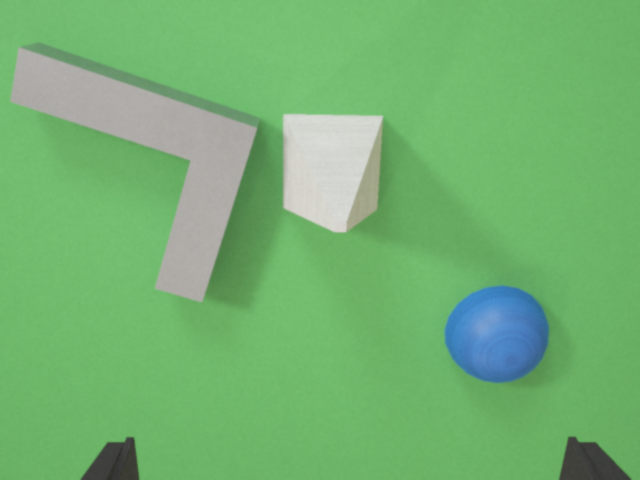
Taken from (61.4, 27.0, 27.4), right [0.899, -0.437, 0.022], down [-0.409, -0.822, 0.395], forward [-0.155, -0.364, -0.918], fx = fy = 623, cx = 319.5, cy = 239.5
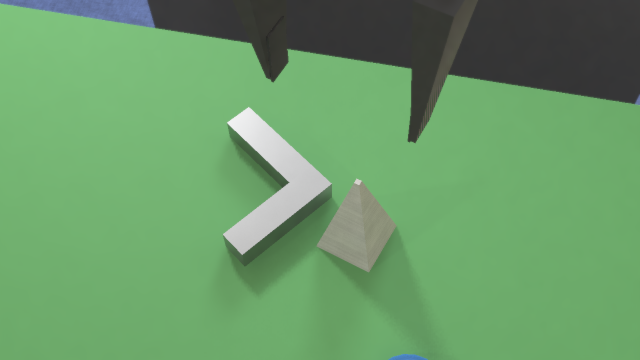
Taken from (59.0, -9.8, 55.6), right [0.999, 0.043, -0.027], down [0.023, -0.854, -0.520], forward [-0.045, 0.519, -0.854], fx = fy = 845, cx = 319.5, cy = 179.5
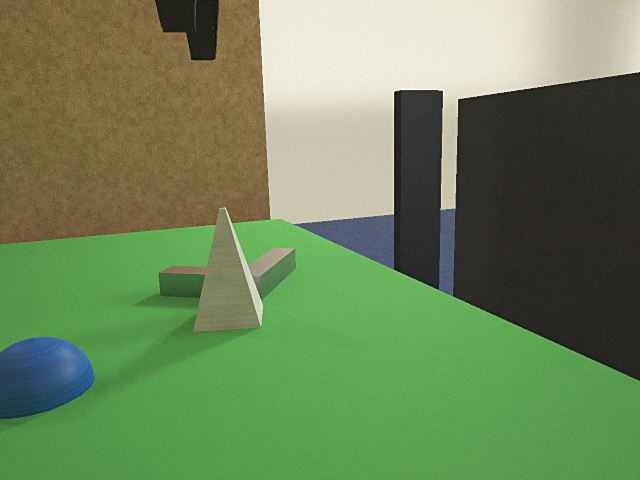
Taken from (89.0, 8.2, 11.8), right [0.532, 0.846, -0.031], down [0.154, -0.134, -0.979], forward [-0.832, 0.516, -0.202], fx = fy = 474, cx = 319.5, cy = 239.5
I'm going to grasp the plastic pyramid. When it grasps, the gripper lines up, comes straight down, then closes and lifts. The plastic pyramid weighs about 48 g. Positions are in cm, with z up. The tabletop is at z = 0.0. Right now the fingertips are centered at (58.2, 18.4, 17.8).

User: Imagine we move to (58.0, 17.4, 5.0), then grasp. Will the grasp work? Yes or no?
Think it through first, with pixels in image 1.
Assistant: Open fingertips: (229, 248) and (442, 250)
Their height above the table: 5.0 cm
Way in: clear.
Between the pads: nothing. They close 0.3 cm to the side of it.
Answer: No
